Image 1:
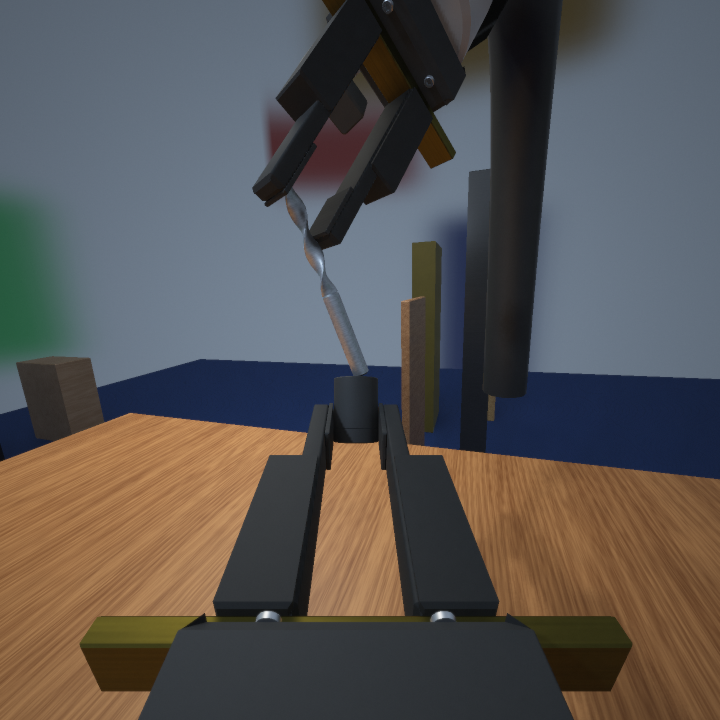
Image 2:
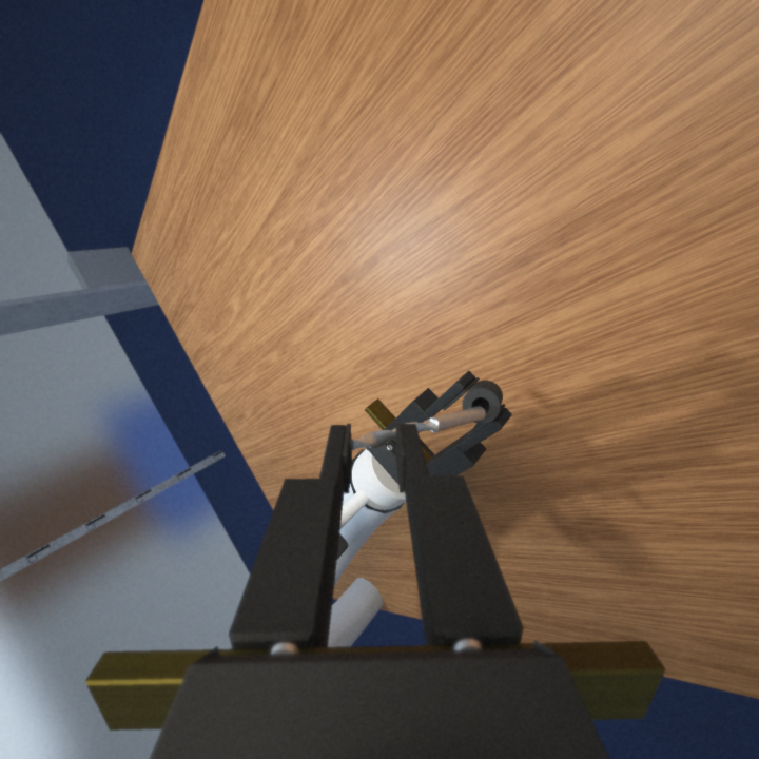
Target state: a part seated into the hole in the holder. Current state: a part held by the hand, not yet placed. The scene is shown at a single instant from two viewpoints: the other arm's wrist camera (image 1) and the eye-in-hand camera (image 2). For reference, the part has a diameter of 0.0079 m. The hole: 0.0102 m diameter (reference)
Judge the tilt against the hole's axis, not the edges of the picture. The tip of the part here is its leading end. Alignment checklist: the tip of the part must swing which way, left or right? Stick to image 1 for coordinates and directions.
left

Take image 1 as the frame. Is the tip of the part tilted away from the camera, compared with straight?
Yes

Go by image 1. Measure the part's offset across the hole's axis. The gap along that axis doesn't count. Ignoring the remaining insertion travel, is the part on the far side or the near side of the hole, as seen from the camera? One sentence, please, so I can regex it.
It is on the near side.

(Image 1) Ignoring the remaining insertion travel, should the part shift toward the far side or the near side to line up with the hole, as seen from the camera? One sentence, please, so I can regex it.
It should shift toward the far side.

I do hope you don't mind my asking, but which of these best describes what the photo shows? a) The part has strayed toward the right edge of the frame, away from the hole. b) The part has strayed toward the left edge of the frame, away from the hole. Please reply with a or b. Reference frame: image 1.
a

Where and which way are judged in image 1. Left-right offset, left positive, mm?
-3 mm
